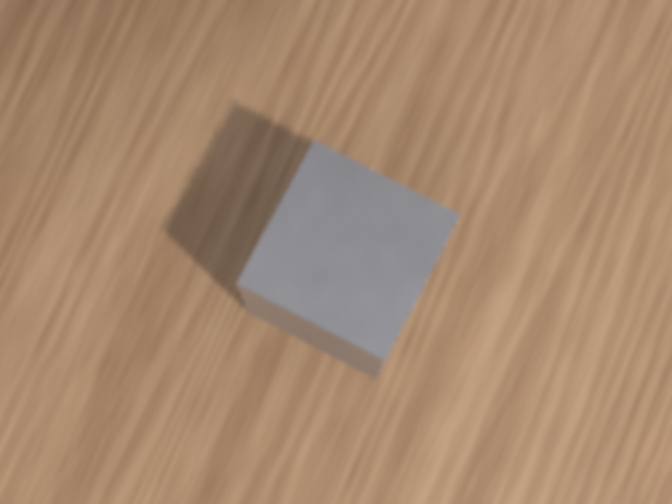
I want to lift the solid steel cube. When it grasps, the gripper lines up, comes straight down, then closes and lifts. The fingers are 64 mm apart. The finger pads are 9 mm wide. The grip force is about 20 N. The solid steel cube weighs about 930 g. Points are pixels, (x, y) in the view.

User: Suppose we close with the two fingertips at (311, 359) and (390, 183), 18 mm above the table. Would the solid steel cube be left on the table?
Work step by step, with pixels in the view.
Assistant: Way in: clear.
The fingers overlap it by 32 mm from their tips.
Width at the pads: 49 mm
Once gripped, the pads press on it head-on.
Weight: about 930 g
Center of mass: (346, 267), 1 mm horizontally from the middle of where it's gripped
The pads can hold that.
Answer: No
